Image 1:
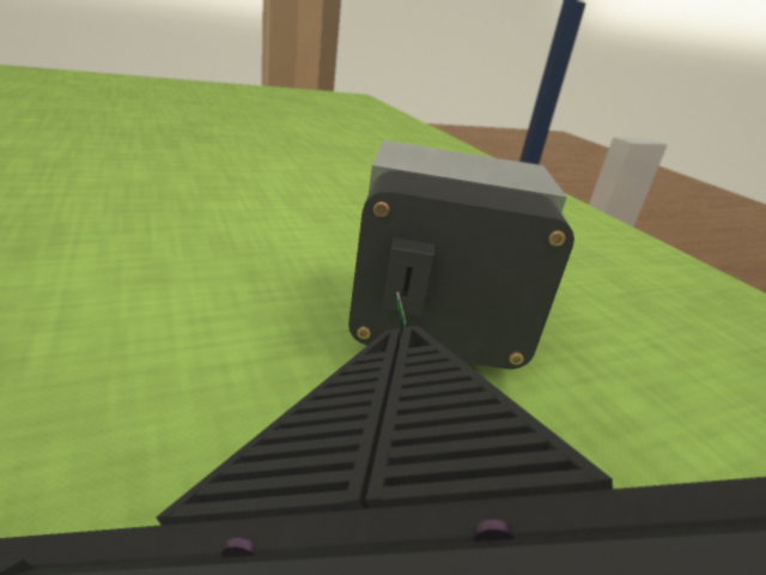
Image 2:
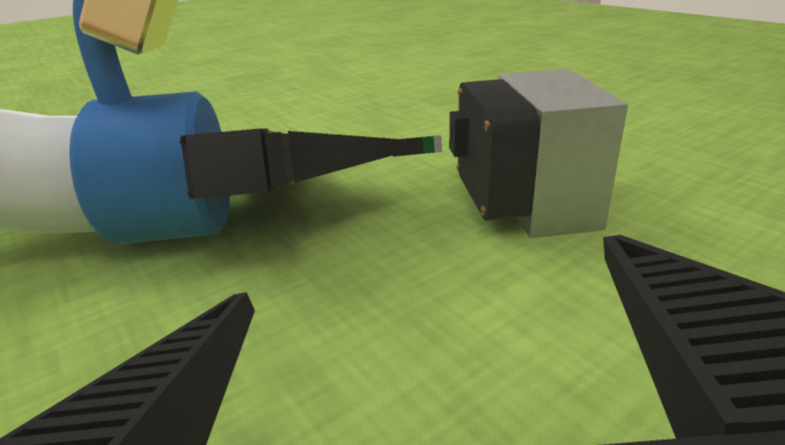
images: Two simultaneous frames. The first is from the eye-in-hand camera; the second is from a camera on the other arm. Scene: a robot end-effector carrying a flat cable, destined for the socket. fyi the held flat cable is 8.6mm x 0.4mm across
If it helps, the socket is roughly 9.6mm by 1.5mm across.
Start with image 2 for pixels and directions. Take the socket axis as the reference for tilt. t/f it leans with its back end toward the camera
true
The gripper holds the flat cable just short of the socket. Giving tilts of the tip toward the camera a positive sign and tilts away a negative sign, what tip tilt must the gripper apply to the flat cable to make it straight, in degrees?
+6°
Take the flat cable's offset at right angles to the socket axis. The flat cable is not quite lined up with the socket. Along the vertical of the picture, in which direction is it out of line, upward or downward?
Downward
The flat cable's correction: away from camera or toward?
Toward the camera.
